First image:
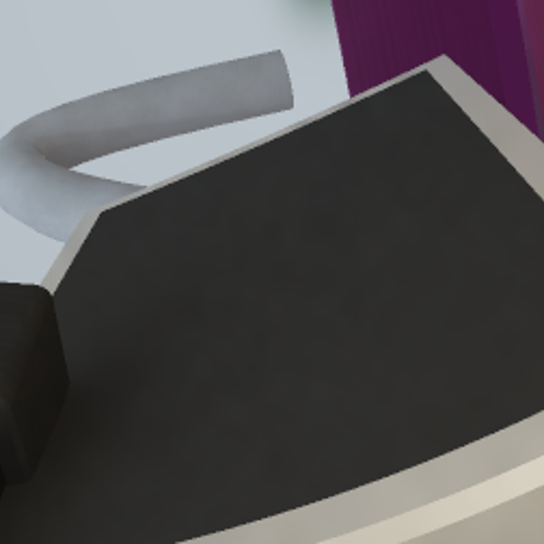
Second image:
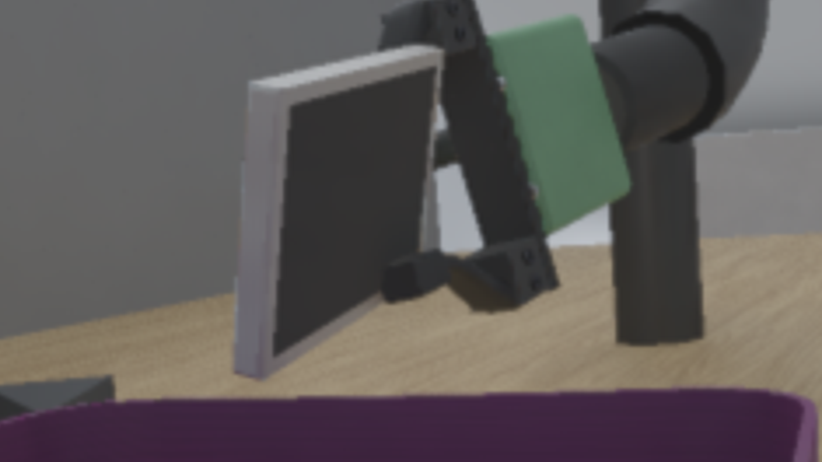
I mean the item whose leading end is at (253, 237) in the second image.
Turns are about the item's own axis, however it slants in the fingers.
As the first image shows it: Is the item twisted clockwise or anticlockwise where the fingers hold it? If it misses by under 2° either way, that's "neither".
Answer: anticlockwise
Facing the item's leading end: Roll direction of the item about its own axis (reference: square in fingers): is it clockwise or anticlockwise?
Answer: clockwise
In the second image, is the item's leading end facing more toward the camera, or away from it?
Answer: toward
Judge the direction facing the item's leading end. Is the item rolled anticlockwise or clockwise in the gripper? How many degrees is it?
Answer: clockwise, 24°
